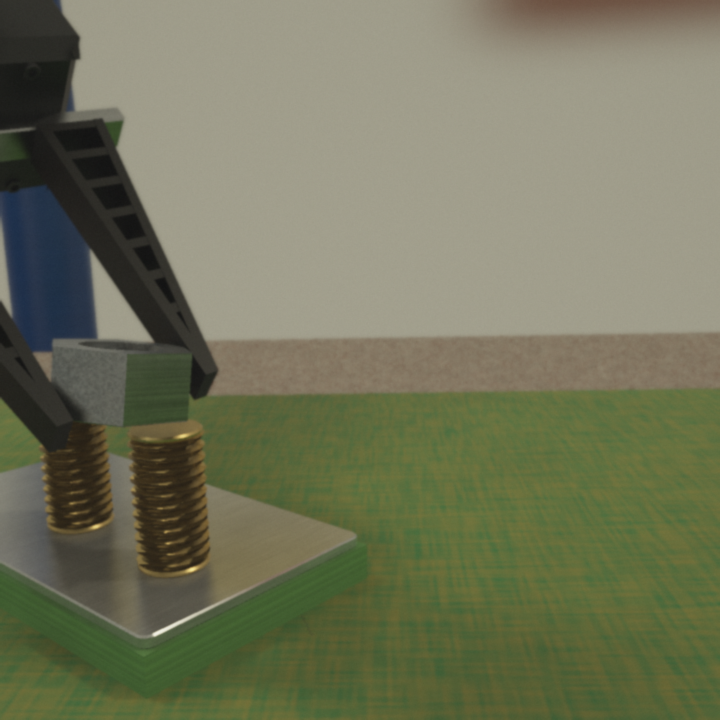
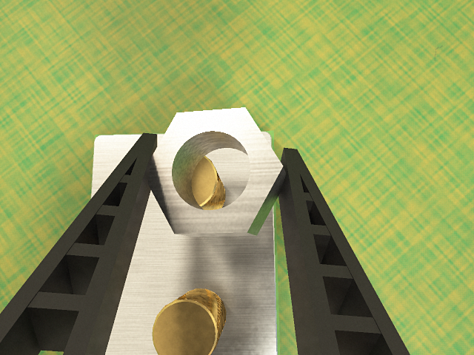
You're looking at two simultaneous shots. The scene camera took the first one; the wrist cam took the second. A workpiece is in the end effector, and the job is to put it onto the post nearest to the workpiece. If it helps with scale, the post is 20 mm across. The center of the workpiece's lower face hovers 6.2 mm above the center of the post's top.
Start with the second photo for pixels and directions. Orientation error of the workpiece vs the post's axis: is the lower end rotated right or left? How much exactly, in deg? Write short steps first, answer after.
Lower end at (224, 181)
10 mm back along its center line: (216, 175)
If it were straight, that would be at (222, 175)
The difference has a component of 5.5 px left
At about 3.68 px/mm, that's 5.5 / 3.68 = 1.5 mm
Its top leans asin(1.5 / 10) = 9° that way, so its lower end points right
Final answer: 9° right

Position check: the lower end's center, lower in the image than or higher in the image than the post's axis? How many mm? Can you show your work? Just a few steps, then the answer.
Lower end at (224, 181), post at (186, 179)
Gap along the axis ≈ 6.2 mm
Pushed straight on, it lands at (226, 185)
Its miss has a component of 5.9 px toward the bottom of the picture
Scale that way ≈ 3.16 px/mm
Offset = 5.9 / 3.16 = 1.9 mm
Final answer: 1.9 mm lower

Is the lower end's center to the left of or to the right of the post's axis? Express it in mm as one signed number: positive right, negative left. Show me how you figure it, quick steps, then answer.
Lower end at (224, 181), post at (186, 179)
Gap along the axis ≈ 6.2 mm
Pushed straight on, it lands at (226, 185)
Its miss has a component of 39.9 px right
Scale that way ≈ 3.2 px/mm
Offset = 39.9 / 3.2 = 12.5 mm
Final answer: 12.5

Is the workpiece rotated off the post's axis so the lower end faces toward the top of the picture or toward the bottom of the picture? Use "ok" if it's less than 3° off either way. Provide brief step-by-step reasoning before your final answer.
Lower end at (224, 181)
10 mm back along its center line: (216, 175)
If it were straight, that would be at (222, 175)
The difference has a component of 0.3 px toward the top of the picture
At about 3.62 px/mm, that's 0.3 / 3.62 = 0.1 mm
Its top leans asin(0.1 / 10) = 1° that way, so its lower end points toward the bottom of the picture
Final answer: ok
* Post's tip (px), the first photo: (165, 427)
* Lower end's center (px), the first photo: (117, 413)
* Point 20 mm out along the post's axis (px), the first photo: (159, 352)
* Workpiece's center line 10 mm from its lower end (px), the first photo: (119, 373)
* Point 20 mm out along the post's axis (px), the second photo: (174, 166)
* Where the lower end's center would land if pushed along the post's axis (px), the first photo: (119, 437)

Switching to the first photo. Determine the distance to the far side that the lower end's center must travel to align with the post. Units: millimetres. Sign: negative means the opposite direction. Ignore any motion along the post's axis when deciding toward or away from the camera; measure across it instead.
5.4
